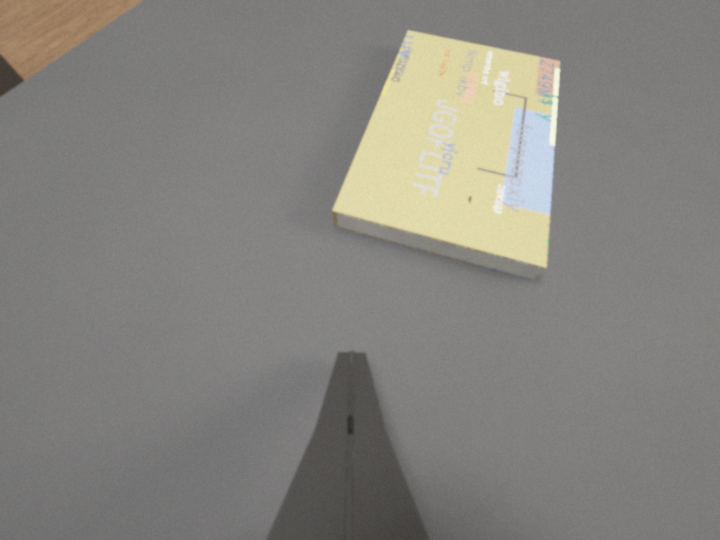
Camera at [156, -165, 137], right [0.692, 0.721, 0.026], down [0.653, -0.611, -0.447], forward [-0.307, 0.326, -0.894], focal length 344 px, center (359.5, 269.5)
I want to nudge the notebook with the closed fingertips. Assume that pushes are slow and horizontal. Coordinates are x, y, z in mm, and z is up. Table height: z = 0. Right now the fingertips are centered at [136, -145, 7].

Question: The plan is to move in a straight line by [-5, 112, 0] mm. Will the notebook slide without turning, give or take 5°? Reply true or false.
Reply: false
